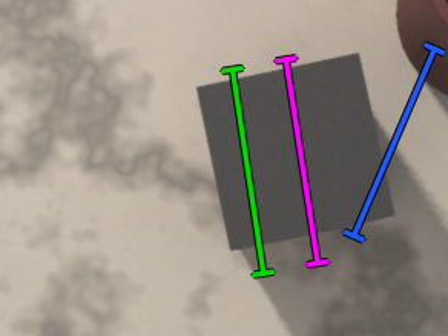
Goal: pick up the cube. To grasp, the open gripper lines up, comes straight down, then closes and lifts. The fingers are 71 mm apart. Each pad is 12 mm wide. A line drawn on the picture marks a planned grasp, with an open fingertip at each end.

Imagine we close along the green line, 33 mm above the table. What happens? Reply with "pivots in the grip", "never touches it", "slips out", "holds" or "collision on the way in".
holds
